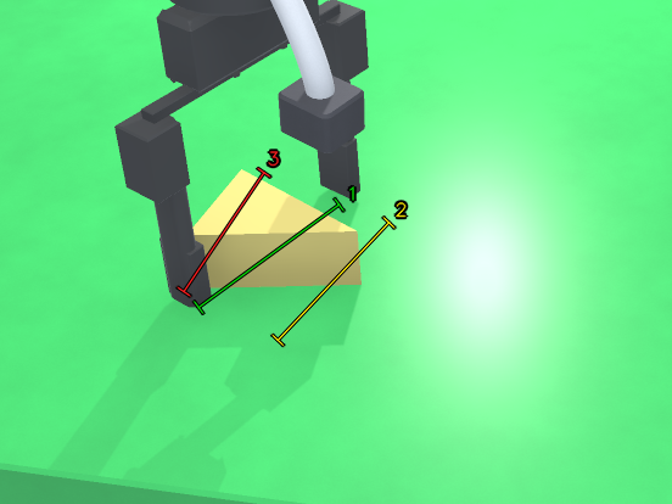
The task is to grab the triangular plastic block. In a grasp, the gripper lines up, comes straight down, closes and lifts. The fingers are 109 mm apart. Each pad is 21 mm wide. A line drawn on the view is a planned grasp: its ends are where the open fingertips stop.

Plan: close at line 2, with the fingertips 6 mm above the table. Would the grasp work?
Yes
